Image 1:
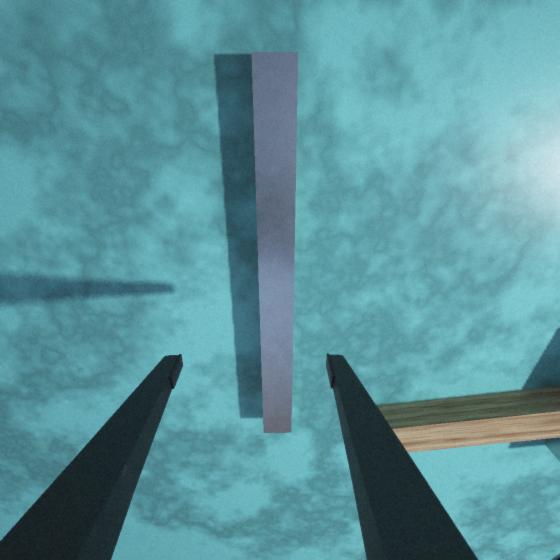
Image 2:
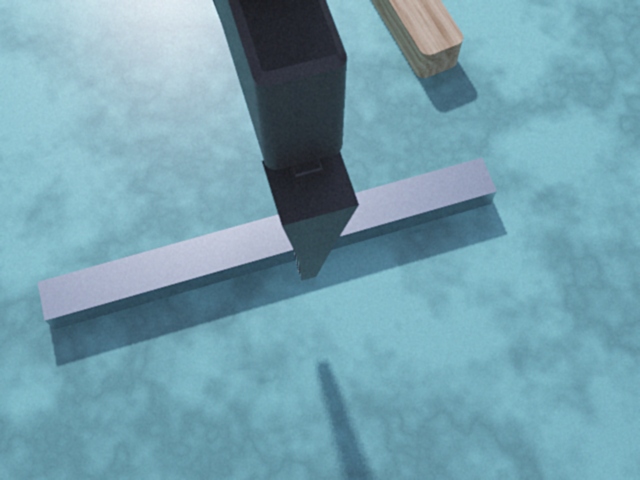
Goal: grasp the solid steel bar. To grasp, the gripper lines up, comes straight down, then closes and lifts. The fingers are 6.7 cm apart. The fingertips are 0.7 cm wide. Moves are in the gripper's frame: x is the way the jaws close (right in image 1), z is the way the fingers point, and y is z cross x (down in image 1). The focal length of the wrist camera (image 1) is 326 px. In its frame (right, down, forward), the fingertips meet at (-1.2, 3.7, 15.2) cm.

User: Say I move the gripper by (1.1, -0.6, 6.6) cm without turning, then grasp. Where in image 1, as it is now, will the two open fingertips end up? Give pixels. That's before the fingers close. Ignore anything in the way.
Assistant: (225, 286) and (329, 286)

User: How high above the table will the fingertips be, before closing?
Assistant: 1.1 cm

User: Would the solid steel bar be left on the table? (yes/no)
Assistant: no

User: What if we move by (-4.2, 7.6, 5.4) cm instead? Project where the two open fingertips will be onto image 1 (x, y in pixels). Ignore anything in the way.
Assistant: (155, 397) and (249, 397)

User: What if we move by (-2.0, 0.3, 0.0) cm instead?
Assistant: (140, 364) and (283, 364)

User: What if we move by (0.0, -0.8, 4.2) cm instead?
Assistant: (200, 302) and (316, 302)

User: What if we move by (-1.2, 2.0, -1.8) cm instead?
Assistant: (150, 422) and (301, 421)

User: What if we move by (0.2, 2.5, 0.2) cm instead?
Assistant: (192, 397) and (325, 397)

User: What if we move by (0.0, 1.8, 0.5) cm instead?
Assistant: (189, 382) and (322, 381)

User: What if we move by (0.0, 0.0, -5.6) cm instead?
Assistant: (134, 476) and (351, 474)

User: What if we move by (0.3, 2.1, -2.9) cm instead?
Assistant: (177, 444) and (339, 443)
